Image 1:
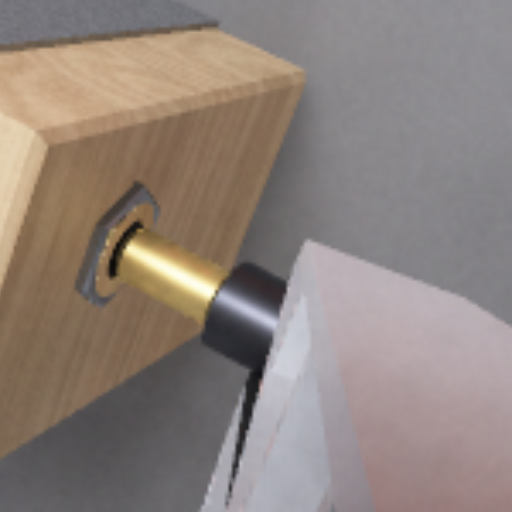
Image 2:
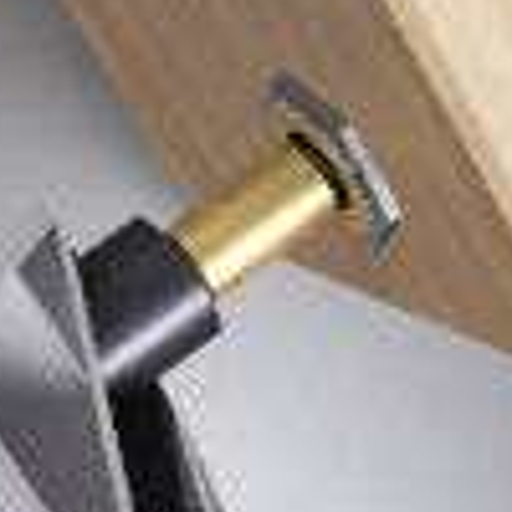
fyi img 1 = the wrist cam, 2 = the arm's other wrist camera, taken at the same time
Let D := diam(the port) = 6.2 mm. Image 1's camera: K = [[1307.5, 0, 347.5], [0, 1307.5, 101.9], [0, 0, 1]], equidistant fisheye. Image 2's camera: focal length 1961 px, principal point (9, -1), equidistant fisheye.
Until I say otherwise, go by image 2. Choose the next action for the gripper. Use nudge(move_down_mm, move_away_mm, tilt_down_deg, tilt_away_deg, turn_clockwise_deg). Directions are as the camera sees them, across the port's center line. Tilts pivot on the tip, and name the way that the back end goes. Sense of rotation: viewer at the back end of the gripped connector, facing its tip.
nudge(0.0, 0.0, 0, 0, 0)
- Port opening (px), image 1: (125, 249)
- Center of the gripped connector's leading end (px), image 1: (126, 250)
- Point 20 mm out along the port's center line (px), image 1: (311, 348)
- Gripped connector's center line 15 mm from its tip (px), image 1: (264, 323)
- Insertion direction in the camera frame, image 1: [-0.88, -0.41, 0.23]
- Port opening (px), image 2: (319, 169)
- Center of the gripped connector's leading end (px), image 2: (317, 171)
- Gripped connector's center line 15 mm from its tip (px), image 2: (125, 313)
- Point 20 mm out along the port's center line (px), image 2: (60, 359)
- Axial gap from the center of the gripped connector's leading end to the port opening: 0.2 mm
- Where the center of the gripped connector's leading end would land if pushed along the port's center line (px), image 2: (319, 169)
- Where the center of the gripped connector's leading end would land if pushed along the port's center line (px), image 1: (125, 249)
